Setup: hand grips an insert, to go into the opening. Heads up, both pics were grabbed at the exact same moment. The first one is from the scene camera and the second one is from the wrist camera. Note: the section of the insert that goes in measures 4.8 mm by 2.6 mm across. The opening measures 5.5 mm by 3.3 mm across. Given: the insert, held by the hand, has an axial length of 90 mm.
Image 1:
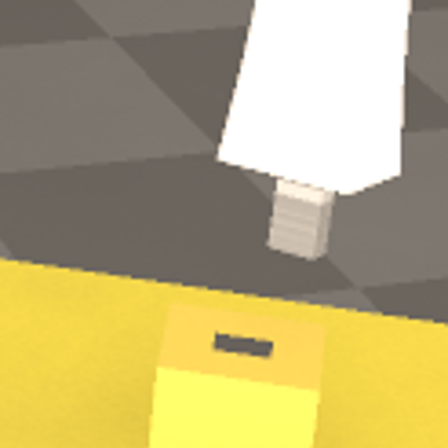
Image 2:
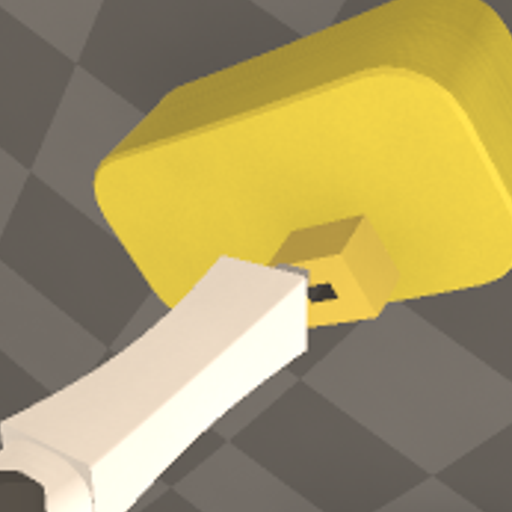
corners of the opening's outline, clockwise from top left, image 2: (301, 287), (329, 282), (339, 298), (311, 303)
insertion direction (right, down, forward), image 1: [-0.04, 0.92, 0.39]
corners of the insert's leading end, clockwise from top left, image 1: (267, 247), (279, 242), (324, 255), (312, 260)

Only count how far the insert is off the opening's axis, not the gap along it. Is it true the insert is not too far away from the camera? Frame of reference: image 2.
Yes

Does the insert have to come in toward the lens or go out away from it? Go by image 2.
out
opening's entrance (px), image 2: (320, 293)
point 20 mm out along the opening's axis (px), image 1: (266, 154)

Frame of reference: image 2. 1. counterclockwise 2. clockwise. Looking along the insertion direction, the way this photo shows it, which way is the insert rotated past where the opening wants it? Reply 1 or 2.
2

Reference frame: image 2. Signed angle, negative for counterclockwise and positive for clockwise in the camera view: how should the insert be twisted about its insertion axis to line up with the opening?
-24°
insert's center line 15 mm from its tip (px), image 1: (318, 100)
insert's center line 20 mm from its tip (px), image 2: (215, 346)
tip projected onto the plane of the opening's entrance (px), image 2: (313, 246)
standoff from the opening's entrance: 6.2 mm
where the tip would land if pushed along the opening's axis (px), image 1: (288, 307)
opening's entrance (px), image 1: (243, 345)
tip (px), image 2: (295, 273)

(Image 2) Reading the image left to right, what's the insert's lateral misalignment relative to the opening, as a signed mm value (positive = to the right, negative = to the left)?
-4.9 mm
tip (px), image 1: (296, 251)
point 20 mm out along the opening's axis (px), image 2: (257, 384)
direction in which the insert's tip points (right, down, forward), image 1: [-0.10, 0.97, 0.21]

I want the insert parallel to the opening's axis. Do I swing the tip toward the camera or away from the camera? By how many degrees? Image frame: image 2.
7° toward

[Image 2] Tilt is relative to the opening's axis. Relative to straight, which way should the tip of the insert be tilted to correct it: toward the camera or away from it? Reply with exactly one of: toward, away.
toward
